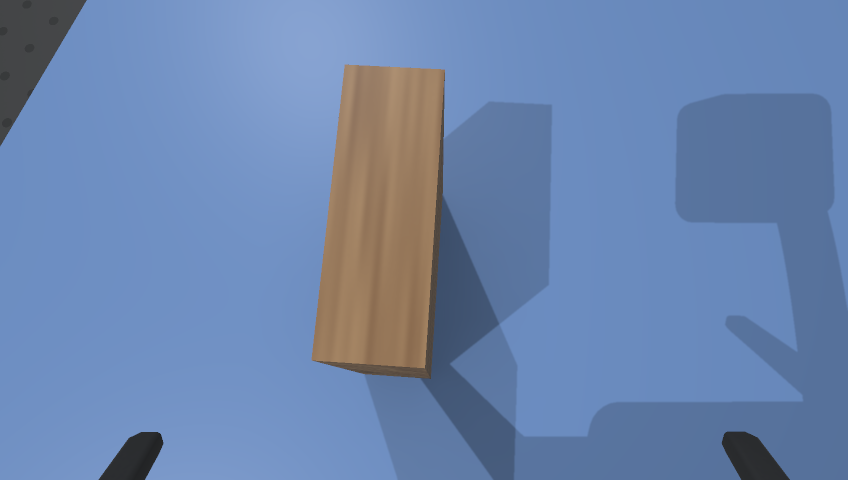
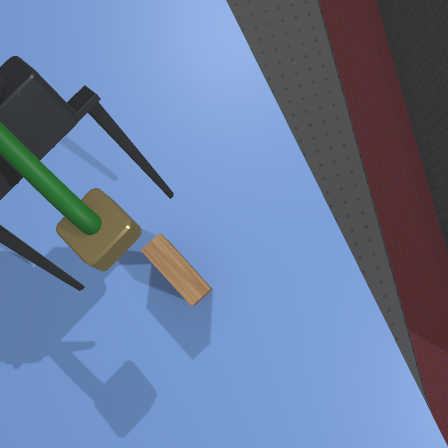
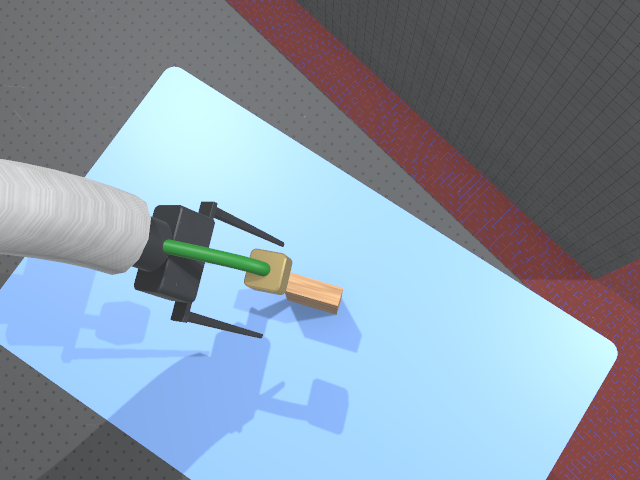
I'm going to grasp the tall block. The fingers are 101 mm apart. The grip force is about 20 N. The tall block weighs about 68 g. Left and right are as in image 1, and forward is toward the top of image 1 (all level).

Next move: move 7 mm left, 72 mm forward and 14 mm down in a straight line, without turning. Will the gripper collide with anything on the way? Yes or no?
No
